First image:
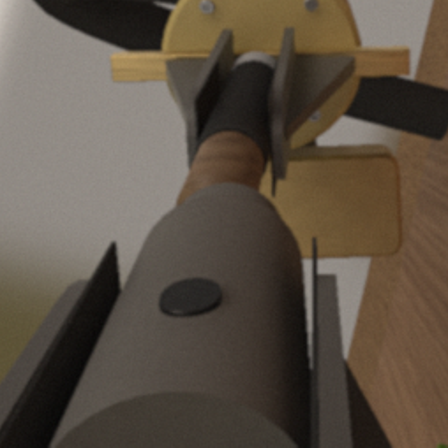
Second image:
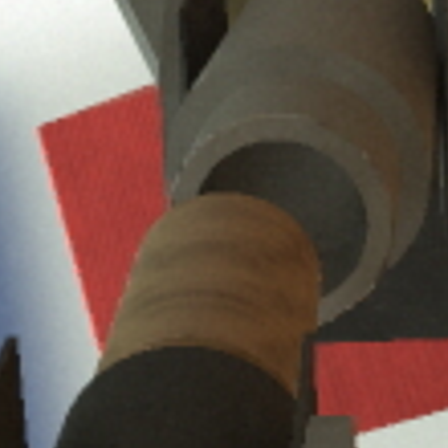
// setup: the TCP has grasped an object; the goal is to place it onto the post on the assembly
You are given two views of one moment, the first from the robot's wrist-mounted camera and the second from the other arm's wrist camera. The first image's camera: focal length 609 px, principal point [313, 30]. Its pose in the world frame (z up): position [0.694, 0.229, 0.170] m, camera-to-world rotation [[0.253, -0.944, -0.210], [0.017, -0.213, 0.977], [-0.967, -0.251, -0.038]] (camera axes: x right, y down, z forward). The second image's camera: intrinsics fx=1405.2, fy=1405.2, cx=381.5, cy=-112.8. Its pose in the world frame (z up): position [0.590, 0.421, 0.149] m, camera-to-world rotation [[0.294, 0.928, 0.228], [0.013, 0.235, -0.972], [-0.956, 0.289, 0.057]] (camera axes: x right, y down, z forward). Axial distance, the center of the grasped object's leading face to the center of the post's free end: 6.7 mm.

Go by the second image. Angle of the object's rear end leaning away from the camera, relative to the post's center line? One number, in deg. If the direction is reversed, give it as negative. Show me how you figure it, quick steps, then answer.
Leading end at [279, 224]
30 mm back along its center line: [319, 105]
If it were straight, that would be at [302, 83]
The difference has a component of 18.2 px farther from the camera
At about 9.26 px/mm, that's 18.2 / 9.26 = 2.0 mm
Its rear end leans asin(2.0 / 30) = 4° that way, so its leading end points closer to the camera
So: 4

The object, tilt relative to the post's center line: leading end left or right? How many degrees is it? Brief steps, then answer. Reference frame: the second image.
Leading end at [279, 224]
30 mm back along its center line: [319, 105]
If it were straight, that would be at [302, 83]
The difference has a component of 20.7 px right
At about 9.91 px/mm, that's 20.7 / 9.91 = 2.1 mm
Its rear end leans asin(2.1 / 30) = 4° that way, so its leading end points left
So: Left, 4°

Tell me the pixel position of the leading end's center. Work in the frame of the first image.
[227, 236]

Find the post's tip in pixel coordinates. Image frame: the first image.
[213, 215]

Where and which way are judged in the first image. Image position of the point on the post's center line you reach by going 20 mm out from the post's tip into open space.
[191, 288]

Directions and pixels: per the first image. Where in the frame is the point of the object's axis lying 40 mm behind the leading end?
[192, 433]

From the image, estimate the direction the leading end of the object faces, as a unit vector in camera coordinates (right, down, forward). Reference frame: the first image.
[-0.05, -0.14, 0.99]

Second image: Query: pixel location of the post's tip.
[229, 267]

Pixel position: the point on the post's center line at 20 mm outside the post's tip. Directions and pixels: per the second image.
[254, 155]

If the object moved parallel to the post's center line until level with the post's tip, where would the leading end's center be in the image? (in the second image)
[273, 266]

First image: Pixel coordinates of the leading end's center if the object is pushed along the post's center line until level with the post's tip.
[232, 215]

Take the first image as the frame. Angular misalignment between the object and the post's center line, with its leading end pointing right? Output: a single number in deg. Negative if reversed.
-2
